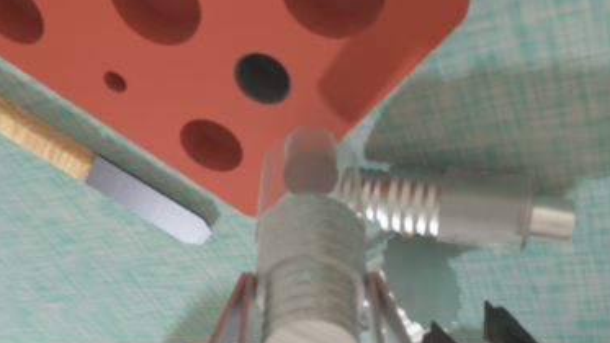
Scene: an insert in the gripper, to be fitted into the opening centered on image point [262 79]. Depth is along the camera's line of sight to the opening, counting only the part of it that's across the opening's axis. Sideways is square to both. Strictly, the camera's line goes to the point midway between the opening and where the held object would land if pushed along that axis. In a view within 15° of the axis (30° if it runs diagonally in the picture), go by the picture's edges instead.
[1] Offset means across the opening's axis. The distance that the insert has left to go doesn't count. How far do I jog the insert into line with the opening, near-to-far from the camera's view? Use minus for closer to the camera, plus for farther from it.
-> -10.3 mm

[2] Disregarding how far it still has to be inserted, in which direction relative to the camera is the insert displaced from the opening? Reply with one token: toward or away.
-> away

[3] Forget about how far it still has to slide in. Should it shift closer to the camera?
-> Yes

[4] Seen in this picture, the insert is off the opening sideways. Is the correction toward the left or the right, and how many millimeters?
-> Toward the left, 23.3 mm

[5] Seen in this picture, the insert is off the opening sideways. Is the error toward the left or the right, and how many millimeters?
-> Toward the right, 23.3 mm

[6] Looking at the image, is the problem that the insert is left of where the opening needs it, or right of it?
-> It's right of it.

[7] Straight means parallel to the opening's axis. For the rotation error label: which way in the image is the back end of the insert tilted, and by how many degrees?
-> Right, 10°

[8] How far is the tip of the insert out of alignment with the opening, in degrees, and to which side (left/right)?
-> 10 degrees, left

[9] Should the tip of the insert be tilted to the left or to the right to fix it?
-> The tip should be tilted to the right.

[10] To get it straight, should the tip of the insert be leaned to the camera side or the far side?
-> Lean it 16° to the camera side.

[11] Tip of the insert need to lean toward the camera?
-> Yes
